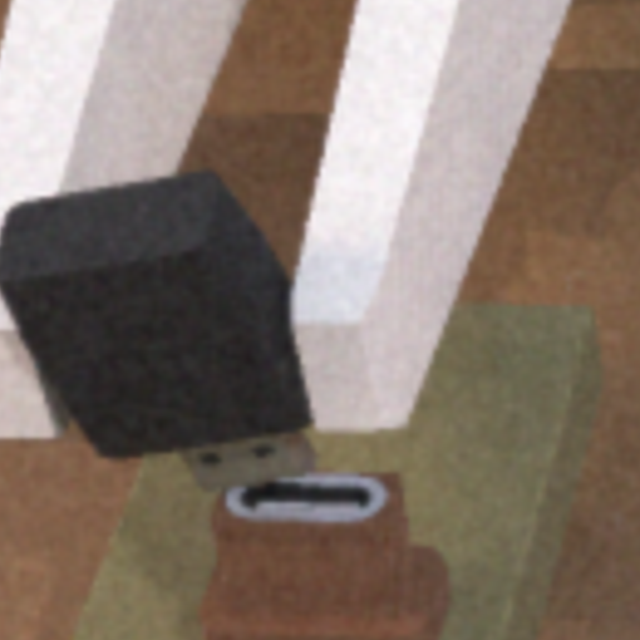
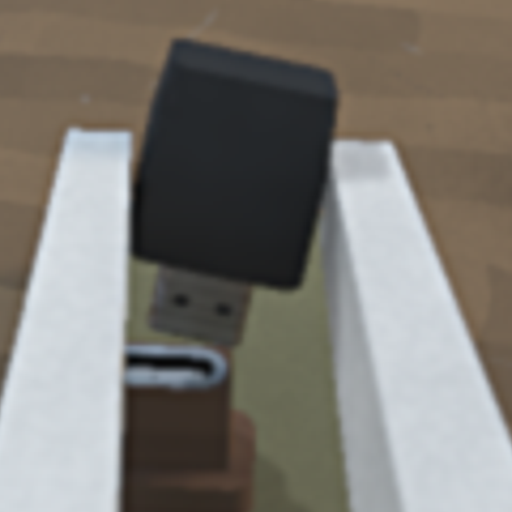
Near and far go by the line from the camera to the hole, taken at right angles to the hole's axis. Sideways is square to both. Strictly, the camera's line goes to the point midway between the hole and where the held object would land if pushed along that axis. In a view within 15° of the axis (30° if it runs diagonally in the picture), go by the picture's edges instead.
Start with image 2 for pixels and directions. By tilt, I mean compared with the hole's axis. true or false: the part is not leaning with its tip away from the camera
true

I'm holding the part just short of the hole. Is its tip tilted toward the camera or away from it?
Toward the camera.

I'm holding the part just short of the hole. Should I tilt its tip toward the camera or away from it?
Away from the camera.

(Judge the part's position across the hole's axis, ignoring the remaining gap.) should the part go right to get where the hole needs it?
no

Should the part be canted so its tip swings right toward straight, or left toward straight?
Right
